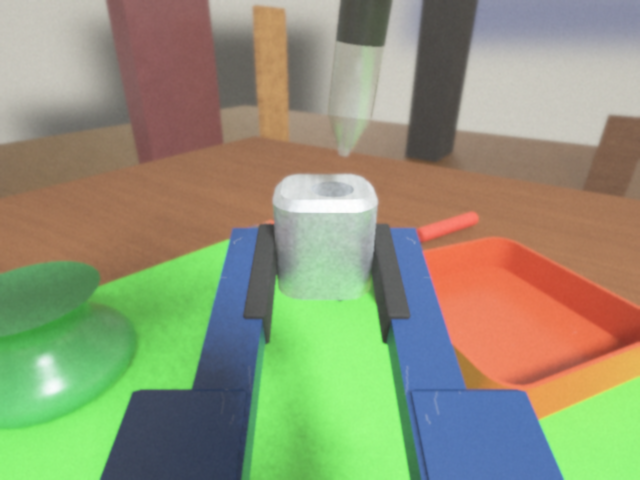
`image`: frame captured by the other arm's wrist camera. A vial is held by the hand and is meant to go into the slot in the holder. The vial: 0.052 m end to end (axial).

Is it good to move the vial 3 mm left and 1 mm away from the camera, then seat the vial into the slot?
No. Swing the vial's tail end 5.7 deg left and 4.7 deg away from the camera, pivoting on its tip. Then make that move, and push it straight in.
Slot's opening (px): (332, 188)
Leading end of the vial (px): (344, 154)
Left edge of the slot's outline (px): (311, 188)
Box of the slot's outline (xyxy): [311, 181, 354, 197]
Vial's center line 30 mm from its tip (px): (363, 18)
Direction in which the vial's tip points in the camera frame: [-0.09, 0.83, 0.55]
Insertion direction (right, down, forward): [0.00, 0.88, 0.48]
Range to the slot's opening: 10.3 cm

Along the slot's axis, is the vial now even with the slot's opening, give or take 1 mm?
No
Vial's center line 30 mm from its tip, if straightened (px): (349, 17)
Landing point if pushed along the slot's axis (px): (342, 191)
